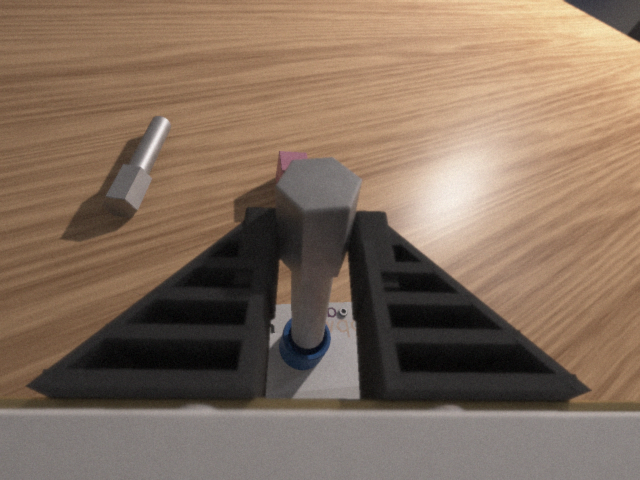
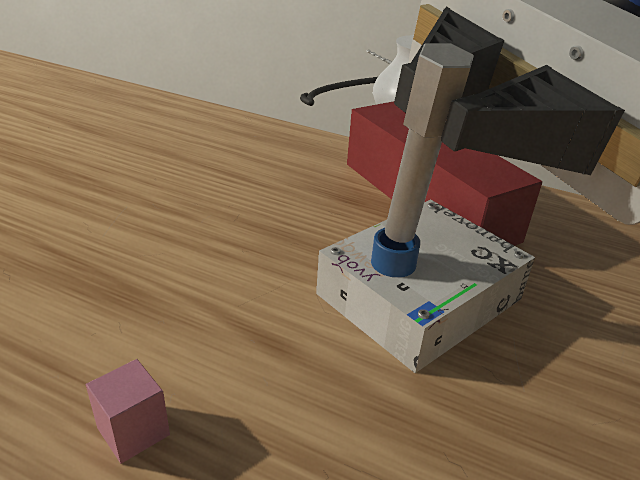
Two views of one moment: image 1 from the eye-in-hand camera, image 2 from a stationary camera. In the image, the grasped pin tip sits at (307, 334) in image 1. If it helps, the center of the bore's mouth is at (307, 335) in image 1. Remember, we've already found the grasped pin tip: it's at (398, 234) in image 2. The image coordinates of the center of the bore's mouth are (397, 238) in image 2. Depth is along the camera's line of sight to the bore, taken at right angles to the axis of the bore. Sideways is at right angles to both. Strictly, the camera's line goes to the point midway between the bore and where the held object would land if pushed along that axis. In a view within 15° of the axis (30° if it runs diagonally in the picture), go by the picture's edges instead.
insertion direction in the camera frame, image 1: [-0.20, 0.59, 0.78]
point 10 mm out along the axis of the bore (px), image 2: (400, 220)
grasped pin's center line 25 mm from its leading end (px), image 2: (410, 190)
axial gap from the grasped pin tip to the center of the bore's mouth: 2.2 mm
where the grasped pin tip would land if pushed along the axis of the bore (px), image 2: (398, 239)
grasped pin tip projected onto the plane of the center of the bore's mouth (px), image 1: (306, 336)
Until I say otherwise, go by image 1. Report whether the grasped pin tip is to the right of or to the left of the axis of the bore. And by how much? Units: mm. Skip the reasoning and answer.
0.1 mm left
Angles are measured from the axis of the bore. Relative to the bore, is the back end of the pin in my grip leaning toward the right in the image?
No
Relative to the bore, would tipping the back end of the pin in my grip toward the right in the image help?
Yes
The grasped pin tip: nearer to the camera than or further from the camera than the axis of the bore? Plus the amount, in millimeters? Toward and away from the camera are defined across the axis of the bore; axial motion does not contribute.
0.4 mm nearer
